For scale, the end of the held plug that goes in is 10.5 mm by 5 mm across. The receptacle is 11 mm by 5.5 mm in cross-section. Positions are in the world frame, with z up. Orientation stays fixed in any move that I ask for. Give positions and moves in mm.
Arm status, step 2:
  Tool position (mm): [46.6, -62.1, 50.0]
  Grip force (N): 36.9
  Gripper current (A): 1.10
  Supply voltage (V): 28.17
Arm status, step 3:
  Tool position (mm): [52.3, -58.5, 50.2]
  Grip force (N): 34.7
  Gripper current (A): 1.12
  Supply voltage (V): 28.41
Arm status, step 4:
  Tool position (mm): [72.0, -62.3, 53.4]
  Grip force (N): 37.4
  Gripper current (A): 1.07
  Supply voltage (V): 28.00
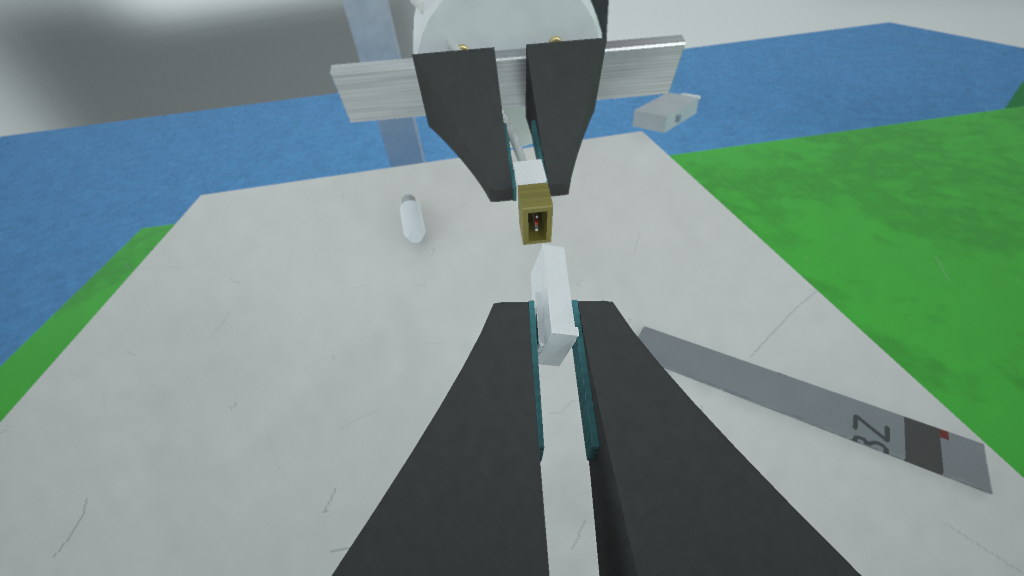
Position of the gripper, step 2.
[46.6, -62.1, 50.0]

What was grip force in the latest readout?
37.4 N
